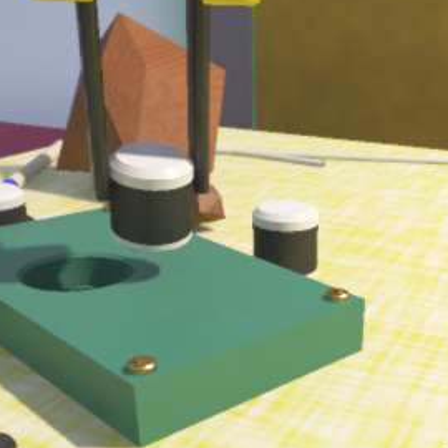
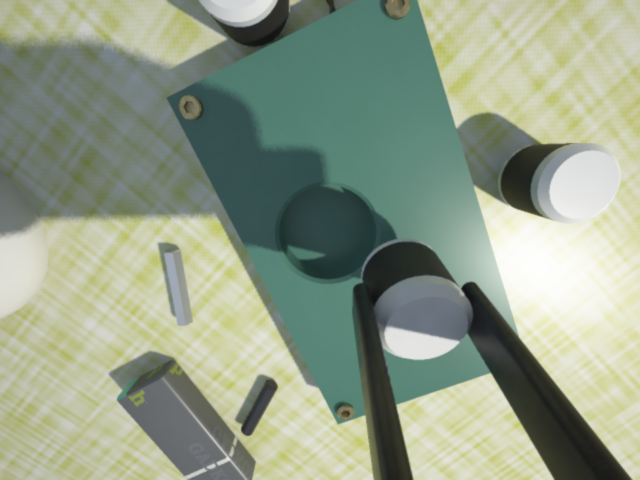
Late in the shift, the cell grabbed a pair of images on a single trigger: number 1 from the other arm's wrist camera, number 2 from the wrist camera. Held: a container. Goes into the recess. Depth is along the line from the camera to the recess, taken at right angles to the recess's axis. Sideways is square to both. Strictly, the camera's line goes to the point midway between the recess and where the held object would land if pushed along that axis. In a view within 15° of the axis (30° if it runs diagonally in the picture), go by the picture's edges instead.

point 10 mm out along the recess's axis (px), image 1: [73, 237]
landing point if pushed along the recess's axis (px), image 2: [391, 257]

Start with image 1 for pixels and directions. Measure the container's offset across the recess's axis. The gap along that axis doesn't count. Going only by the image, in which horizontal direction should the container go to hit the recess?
Leftward

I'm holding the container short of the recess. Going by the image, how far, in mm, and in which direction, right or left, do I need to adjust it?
21.7 mm, left
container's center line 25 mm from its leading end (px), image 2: [425, 329]
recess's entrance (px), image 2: [327, 235]
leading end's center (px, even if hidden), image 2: [398, 269]

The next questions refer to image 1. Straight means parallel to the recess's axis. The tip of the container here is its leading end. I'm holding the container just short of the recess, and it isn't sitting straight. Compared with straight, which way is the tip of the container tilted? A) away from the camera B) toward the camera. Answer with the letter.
A

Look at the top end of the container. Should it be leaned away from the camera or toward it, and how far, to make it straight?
Away from the camera, 11 degrees
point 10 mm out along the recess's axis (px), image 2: [327, 244]
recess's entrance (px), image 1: [78, 270]

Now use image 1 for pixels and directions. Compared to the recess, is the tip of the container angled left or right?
Left.

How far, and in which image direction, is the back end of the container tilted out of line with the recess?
3° to the right
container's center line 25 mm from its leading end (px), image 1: [151, 156]
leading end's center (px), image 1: [151, 238]
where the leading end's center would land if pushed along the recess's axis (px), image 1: [154, 271]
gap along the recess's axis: 10.3 mm
